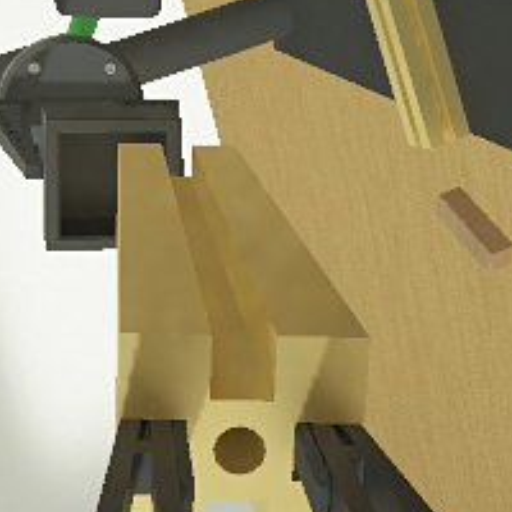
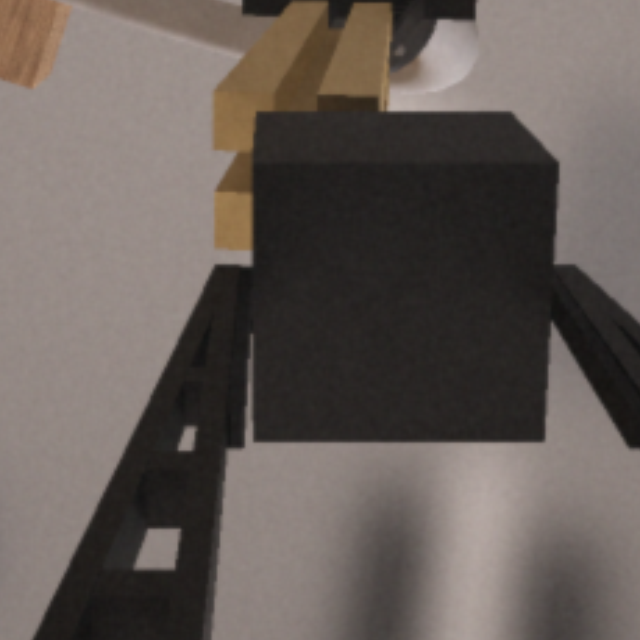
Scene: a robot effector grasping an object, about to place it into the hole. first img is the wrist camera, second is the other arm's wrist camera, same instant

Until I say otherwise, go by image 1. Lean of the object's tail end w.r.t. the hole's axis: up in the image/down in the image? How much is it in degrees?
0°
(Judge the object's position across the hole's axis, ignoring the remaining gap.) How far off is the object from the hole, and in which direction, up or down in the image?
1.1 mm up
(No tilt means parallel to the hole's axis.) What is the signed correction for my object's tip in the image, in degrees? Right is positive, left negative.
-8°
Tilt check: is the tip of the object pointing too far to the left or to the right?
right
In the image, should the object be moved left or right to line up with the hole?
Left
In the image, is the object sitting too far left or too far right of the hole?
Right
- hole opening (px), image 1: (114, 185)
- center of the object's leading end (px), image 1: (174, 200)
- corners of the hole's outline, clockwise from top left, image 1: (61, 133), (167, 132), (164, 235), (60, 237)
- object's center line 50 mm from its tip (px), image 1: (191, 263)
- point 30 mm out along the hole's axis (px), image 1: (129, 212)
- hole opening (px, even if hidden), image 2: (380, 231)
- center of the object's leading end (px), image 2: (295, 174)
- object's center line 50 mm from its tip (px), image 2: (320, 106)
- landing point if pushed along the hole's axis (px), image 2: (298, 223)
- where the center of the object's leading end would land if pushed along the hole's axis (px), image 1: (158, 180)
